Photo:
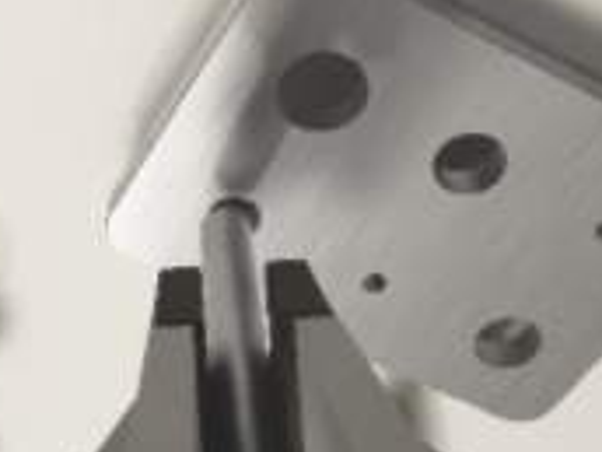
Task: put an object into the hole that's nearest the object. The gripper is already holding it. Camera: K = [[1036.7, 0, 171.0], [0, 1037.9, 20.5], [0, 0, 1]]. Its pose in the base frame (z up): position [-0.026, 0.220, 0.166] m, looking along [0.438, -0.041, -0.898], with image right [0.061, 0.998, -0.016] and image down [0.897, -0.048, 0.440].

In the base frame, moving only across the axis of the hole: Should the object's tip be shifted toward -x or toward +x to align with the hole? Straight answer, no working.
+x
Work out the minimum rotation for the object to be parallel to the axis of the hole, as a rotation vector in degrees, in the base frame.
[2, 0, 0]
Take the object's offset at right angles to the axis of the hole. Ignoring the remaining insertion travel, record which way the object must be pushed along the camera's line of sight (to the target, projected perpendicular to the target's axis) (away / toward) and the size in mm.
Away, 3.5 mm
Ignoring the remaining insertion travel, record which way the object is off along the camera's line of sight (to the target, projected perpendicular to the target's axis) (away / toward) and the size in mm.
Toward, 3.5 mm
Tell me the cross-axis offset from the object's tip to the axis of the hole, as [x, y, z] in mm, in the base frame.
[3.5, 1.7, 0.0]
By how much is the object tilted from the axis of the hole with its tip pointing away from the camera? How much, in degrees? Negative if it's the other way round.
0
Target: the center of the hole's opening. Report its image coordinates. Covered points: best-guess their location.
(233,219)
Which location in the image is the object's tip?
(224,228)
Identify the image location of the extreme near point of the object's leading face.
(223,209)
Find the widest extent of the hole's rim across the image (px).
51
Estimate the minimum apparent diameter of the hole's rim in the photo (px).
42
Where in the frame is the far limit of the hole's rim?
(235,240)
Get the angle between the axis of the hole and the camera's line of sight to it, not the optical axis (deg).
37
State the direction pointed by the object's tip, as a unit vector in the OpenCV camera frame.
[-0.02, -0.44, 0.90]
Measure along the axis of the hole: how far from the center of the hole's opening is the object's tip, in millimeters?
6.7 mm
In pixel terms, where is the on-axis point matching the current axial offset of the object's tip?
(235,244)
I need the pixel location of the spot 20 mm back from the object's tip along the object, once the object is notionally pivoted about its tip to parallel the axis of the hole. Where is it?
(228,311)
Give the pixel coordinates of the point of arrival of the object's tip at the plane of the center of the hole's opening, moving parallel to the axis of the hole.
(223,203)
